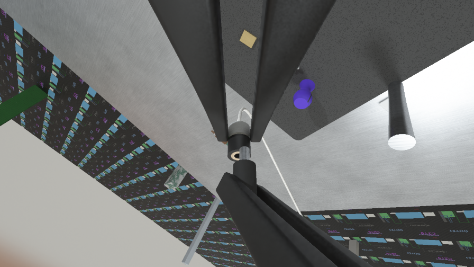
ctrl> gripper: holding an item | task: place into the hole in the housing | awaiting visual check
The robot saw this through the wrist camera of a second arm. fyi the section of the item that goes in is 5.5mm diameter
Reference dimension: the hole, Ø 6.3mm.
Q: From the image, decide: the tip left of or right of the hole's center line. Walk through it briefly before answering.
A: Tip at [244, 148], hole at [239, 156]
Gap along the axis ≈ 6.5 mm
Pushed straight in, it lands at [244, 138]
Its miss has a component of 5.2 px right
Scale that way ≈ 1.67 px/mm
Offset = 5.2 / 1.67 = 3.1 mm
So: Right

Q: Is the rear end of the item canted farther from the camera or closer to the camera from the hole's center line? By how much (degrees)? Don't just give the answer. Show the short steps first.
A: Tip at [244, 148]
20 mm back along its center line: [244, 181]
If it were straight, that would be at [245, 181]
The difference has a component of 0.2 px closer to the camera
At about 0.91 px/mm, that's 0.2 / 0.91 = 0.2 mm
Its rear end leans asin(0.2 / 20) = 1° that way, so its tip points farther from the camera
So: 1° closer

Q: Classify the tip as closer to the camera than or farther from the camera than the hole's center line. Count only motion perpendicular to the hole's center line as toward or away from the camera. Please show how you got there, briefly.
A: Tip at [244, 148], hole at [239, 156]
Gap along the axis ≈ 6.5 mm
Pushed straight in, it lands at [244, 138]
Its miss has a component of 17.2 px closer to the camera
Scale that way ≈ 0.95 px/mm
Offset = 17.2 / 0.95 = 18.1 mm
So: Closer

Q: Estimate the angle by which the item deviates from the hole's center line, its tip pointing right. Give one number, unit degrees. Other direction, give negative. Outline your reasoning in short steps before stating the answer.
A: Tip at [244, 148]
20 mm back along its center line: [244, 181]
If it were straight, that would be at [245, 181]
The difference has a component of 0.5 px left
At about 2.03 px/mm, that's 0.5 / 2.03 = 0.2 mm
Its rear end leans asin(0.2 / 20) = 1° that way, so its tip points right
So: 1
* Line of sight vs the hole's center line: 57°
